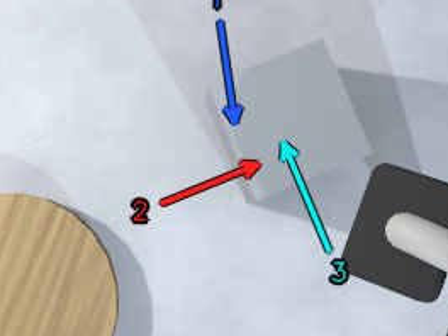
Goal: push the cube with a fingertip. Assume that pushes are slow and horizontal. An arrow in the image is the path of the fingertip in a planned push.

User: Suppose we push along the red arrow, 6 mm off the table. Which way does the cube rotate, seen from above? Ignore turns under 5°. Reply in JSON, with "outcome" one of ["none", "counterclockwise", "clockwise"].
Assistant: {"outcome": "counterclockwise"}
